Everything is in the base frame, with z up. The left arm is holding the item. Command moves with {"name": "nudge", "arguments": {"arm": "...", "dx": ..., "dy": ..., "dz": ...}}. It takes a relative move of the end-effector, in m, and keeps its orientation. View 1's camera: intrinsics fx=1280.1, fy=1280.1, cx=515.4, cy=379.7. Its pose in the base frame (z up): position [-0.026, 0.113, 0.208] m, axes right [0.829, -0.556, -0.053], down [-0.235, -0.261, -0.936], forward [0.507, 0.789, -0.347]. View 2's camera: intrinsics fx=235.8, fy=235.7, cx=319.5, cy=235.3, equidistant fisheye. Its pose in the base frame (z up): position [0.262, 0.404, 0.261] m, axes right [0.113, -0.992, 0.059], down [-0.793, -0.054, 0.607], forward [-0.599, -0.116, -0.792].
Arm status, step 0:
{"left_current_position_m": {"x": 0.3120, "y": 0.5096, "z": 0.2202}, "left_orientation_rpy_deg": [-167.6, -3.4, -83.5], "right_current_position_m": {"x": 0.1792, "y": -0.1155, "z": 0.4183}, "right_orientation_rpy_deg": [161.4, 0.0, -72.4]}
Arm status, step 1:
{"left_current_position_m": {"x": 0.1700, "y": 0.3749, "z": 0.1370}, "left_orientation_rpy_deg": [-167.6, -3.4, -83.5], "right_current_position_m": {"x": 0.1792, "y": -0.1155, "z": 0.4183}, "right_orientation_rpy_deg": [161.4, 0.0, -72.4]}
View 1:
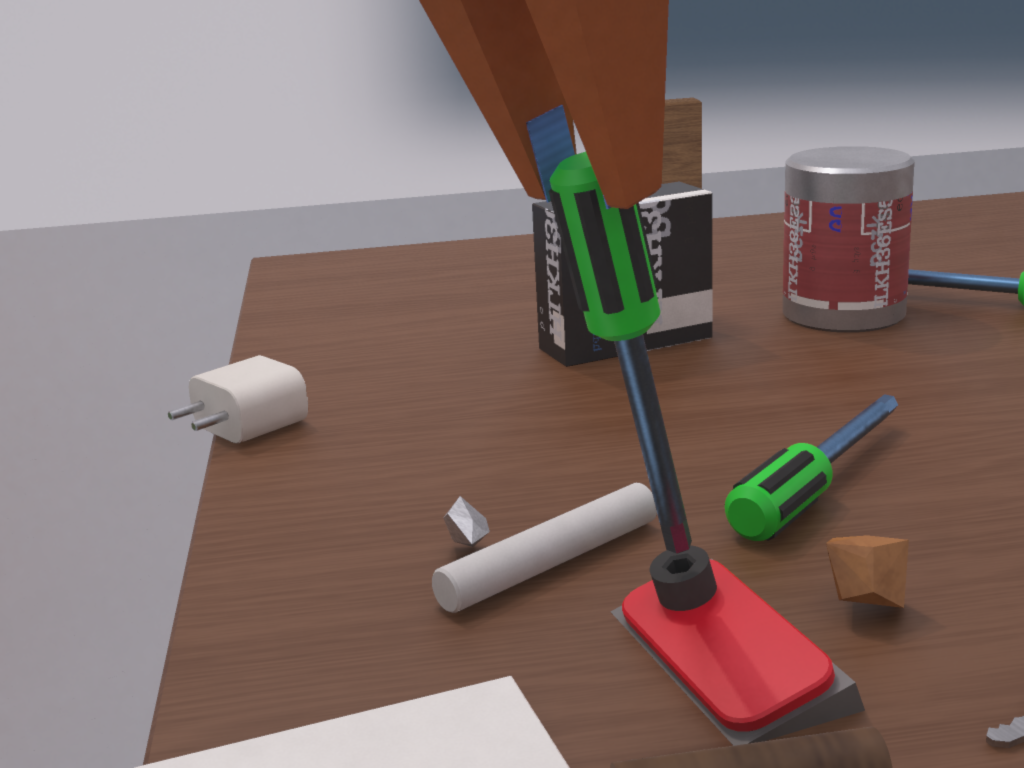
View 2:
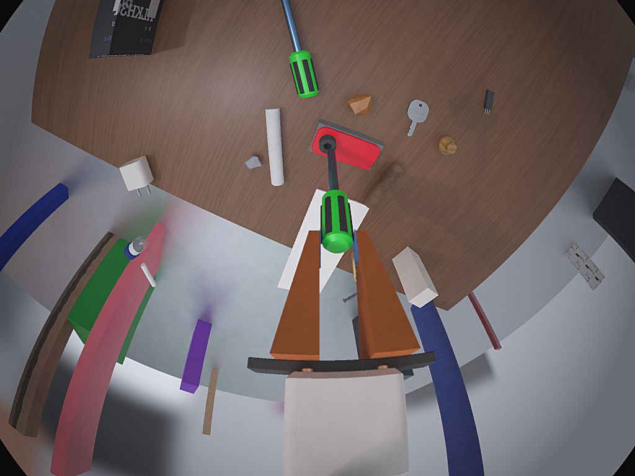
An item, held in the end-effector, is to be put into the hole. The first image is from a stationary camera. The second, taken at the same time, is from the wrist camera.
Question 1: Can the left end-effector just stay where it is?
{"name": "nudge", "arguments": {"arm": "left", "dx": 0.0000, "dy": 0.0000, "dz": 0.0000}}
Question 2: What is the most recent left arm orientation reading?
[-167.6, -3.4, -83.5]
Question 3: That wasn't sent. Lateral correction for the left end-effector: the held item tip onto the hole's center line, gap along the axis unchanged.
{"name": "nudge", "arguments": {"arm": "left", "dx": 0.0005, "dy": 0.0038, "dz": -0.0001}}
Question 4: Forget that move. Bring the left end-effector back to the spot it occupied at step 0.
{"name": "nudge", "arguments": {"arm": "left", "dx": 0.1420, "dy": 0.1347, "dz": 0.0832}}
